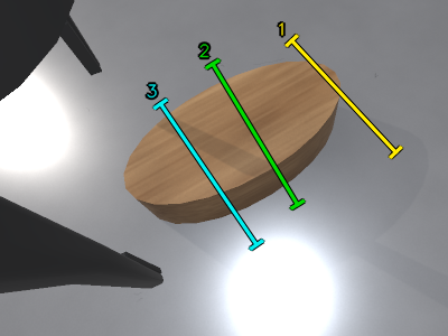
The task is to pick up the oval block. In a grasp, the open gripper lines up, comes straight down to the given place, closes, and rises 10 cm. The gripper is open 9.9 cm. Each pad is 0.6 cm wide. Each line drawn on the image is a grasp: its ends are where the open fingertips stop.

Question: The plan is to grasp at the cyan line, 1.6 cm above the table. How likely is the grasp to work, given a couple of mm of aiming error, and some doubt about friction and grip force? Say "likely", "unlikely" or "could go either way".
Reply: likely
